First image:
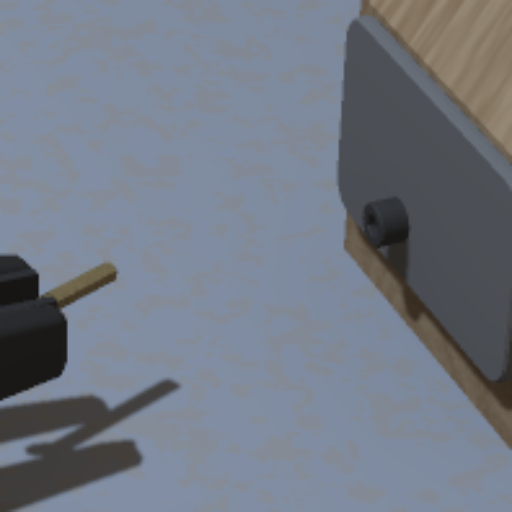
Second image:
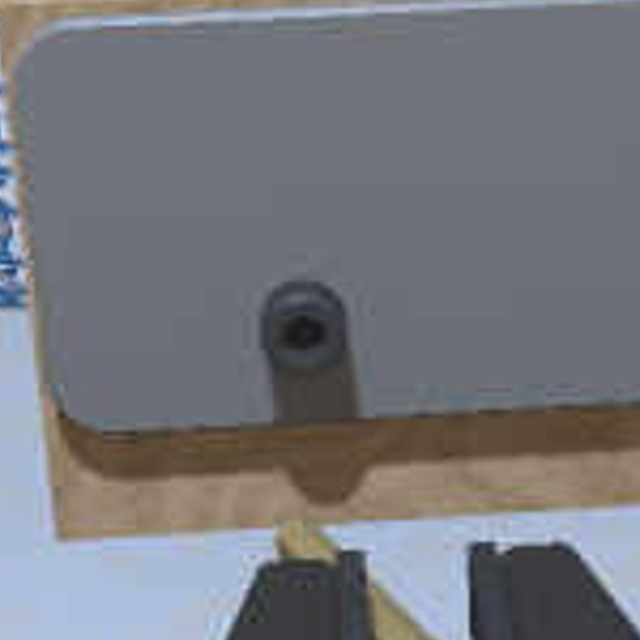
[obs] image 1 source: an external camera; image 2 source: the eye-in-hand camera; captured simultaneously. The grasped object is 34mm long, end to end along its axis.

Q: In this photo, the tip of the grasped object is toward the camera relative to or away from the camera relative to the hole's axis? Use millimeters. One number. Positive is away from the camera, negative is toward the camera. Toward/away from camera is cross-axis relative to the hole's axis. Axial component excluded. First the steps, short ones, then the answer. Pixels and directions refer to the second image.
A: The second image: tip at (295, 540), hole at (303, 338)
The first image: tip at (111, 270), hole at (371, 225)
Let g be the gap along the axis, d the offset away from the second image's camera, and s the offset to the right in the second image
s ≈ -1.0 mm
In the second image it looks 17.3 mm out along the axis: 0.34 g + 0.94 d + 0.01 s = 17.3
In the first image it looks 52.9 mm out along the axis: 0.92 g + 0.25 d - 0.31 s = 52.9
Solving: g = 57.8 mm, d = -2.5 mm
Answer: -2.5

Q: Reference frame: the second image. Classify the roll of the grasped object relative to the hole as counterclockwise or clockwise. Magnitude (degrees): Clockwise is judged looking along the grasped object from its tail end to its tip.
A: 0°

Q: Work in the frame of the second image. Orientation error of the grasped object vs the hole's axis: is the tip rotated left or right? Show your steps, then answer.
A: Tip at (295, 540)
10 mm back along its center line: (340, 585)
If it were straight, that would be at (296, 592)
The difference has a component of 44.4 px right
At about 12.26 px/mm, that's 44.4 / 12.26 = 3.6 mm
Its tail end leans asin(3.6 / 10) = 21° that way, so its tip points left
Answer: left

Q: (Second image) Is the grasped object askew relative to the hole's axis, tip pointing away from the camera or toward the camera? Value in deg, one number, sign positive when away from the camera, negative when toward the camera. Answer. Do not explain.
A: 1
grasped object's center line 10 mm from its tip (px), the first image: (75, 289)
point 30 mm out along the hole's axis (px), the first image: (239, 255)
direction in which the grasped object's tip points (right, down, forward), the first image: [0.70, -0.43, 0.57]
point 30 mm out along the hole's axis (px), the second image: (305, 442)
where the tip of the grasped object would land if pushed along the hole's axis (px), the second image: (293, 317)
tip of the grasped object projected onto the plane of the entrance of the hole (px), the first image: (370, 213)

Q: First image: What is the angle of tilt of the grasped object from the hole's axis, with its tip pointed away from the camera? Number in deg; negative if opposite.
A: 18

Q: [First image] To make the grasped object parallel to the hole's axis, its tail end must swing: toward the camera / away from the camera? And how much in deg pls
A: away, 18°
